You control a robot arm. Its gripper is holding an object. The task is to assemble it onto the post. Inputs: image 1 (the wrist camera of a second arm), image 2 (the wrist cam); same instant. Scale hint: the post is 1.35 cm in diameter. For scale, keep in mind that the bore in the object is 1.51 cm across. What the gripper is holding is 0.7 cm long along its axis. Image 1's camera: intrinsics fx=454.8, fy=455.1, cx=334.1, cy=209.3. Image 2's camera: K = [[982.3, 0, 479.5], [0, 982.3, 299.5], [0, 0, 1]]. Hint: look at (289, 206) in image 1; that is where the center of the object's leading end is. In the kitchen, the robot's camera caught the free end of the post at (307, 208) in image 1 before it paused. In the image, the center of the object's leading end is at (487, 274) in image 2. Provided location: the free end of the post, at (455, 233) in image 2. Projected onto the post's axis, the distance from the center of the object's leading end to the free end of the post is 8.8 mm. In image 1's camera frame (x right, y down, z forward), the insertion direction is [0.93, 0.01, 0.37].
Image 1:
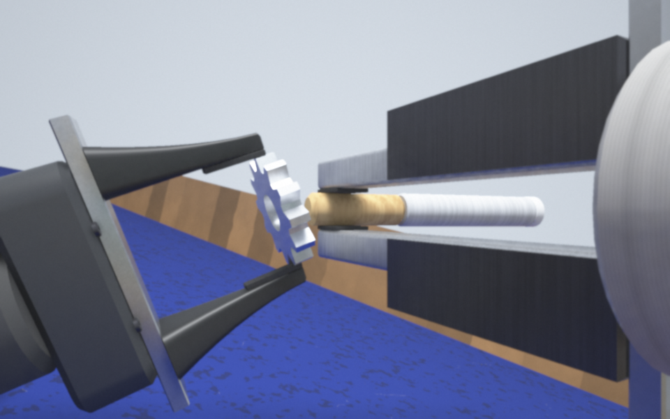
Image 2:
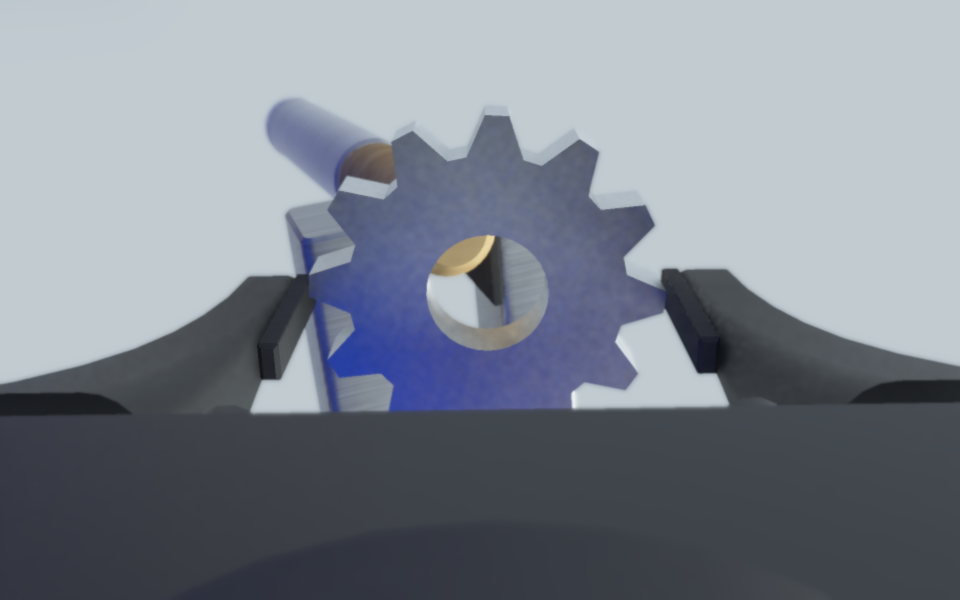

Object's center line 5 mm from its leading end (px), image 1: (277, 210)
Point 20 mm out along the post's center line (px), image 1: (259, 208)
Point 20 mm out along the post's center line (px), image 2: (510, 269)
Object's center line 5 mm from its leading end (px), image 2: (487, 287)
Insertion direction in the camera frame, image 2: [-0.35, -0.28, 0.89]
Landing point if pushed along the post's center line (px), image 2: (464, 258)
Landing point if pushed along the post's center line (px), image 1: (310, 206)
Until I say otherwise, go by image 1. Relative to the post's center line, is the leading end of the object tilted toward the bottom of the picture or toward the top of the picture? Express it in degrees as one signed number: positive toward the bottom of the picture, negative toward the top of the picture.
-21
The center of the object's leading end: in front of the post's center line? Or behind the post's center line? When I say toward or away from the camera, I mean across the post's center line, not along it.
In front
